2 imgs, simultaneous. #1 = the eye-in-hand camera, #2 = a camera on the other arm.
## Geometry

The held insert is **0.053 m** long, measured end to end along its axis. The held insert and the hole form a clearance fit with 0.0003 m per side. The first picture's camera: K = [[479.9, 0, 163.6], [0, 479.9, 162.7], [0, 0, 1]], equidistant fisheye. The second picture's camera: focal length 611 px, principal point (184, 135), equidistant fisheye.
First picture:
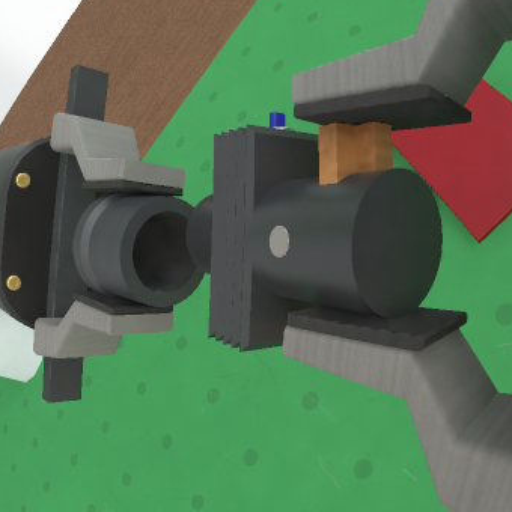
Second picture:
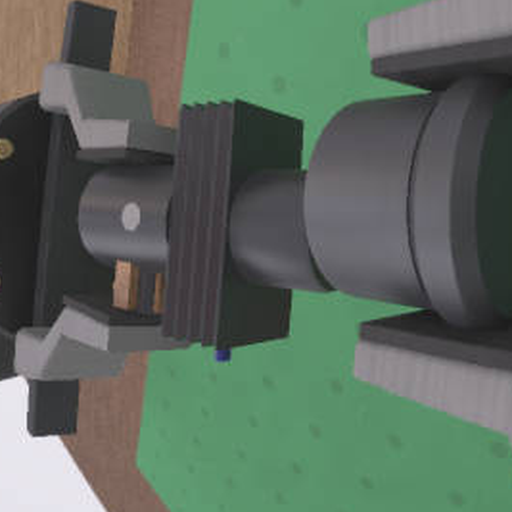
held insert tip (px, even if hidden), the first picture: (221, 234)
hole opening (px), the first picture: (167, 252)
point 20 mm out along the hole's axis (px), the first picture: (223, 260)
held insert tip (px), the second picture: (338, 232)
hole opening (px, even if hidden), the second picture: (371, 199)
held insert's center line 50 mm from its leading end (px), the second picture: (129, 216)
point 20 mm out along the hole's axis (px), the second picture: (276, 195)
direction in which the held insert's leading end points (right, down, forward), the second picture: [0.74, -0.03, -0.68]
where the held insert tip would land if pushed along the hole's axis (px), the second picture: (397, 237)
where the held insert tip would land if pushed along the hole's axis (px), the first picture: (190, 231)
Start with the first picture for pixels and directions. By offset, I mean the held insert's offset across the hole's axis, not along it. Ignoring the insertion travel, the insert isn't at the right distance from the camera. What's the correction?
Bring it closer to the camera.
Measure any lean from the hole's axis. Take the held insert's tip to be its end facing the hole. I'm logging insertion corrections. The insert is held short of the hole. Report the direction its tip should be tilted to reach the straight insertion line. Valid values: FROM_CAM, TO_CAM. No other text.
TO_CAM
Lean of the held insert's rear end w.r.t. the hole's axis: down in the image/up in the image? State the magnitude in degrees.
0°
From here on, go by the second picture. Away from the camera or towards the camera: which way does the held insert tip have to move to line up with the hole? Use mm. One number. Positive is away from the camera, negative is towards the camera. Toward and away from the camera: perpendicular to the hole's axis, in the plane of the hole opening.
-6.9
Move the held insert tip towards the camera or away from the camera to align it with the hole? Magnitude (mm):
towards, 6.9 mm
